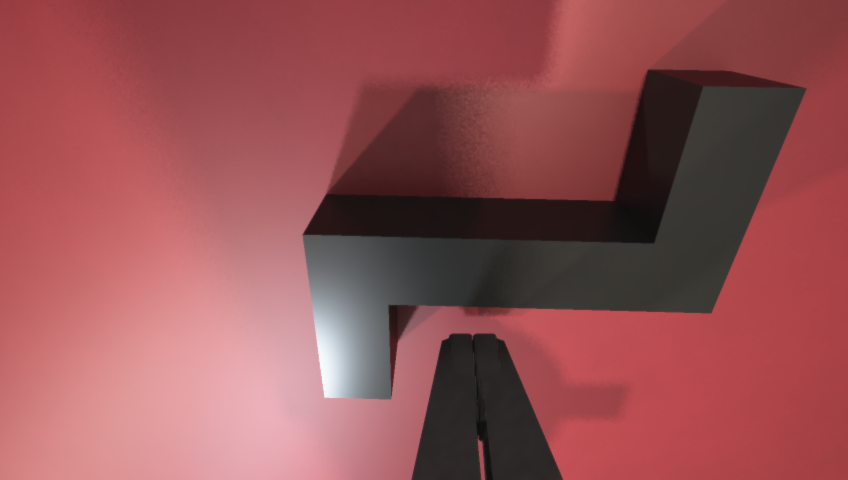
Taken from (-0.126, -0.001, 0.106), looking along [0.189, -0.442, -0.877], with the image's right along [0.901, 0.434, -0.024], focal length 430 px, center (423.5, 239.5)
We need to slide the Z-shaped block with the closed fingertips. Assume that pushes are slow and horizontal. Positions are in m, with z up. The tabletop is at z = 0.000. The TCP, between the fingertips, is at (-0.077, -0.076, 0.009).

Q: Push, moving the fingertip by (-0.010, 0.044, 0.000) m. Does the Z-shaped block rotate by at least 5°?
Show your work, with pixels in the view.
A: The push goes from (471, 344) to (523, 211).
In the view, it goes mostly up.
The center of mass is at (507, 250). Projected to the push's height, it's at (505, 244).
The push's line passes through the center of mass.
Pushing up, through the center of mass, slides it with almost no turn.
Answer: No
